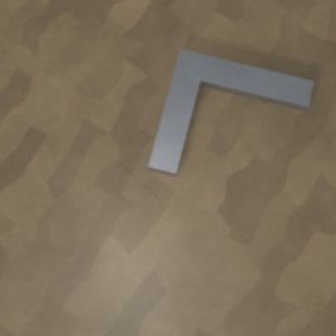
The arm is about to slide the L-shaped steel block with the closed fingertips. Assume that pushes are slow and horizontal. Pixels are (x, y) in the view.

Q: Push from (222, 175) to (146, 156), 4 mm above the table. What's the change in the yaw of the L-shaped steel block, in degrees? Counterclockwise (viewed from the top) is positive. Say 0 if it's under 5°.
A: -26

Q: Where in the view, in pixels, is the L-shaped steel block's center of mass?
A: (215, 98)

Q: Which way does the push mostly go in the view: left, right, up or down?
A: left
